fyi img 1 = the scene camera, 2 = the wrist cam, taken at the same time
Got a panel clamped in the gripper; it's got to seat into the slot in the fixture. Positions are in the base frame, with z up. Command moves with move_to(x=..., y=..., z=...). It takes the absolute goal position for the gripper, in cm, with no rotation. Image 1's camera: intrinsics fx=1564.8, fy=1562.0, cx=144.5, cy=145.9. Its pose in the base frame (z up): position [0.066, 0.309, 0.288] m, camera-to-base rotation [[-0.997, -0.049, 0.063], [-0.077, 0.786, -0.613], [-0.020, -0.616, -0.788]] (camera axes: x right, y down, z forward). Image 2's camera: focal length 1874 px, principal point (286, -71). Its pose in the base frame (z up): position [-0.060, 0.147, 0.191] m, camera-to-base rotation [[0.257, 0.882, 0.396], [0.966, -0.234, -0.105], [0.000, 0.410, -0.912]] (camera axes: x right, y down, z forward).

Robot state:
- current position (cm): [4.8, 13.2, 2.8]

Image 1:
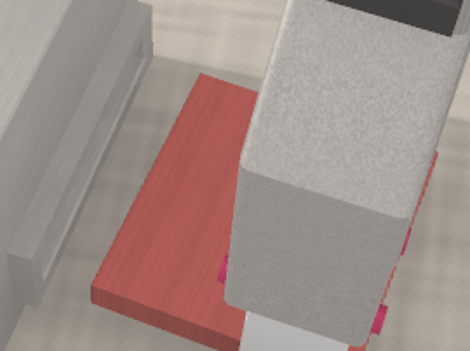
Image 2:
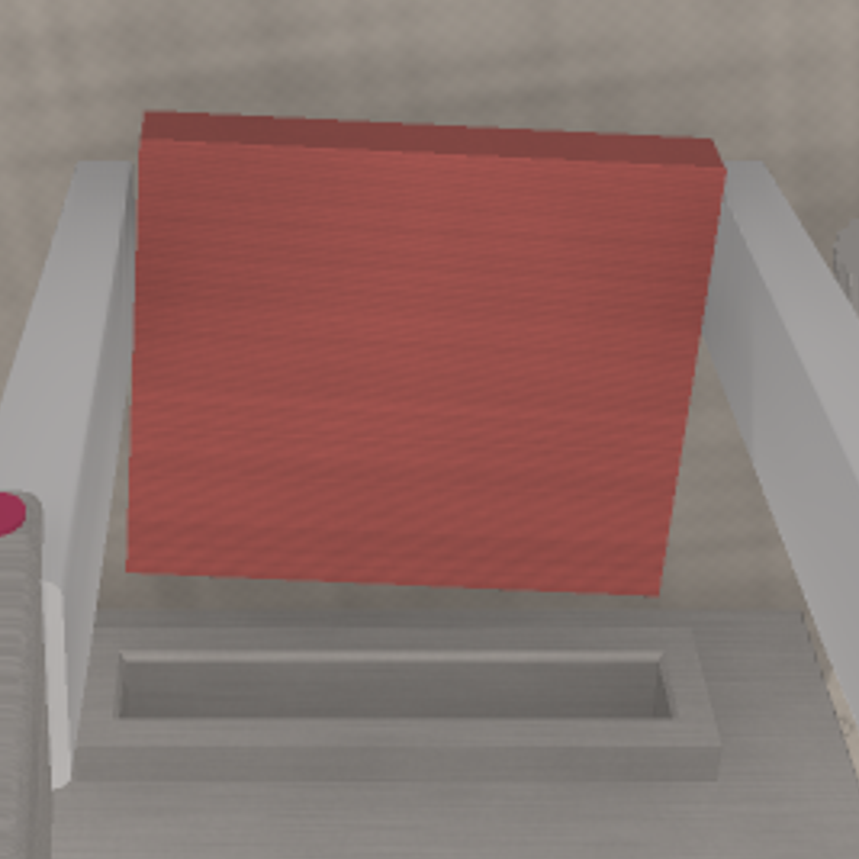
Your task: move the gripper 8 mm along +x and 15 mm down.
move_to(x=5.6, y=13.2, z=1.3)
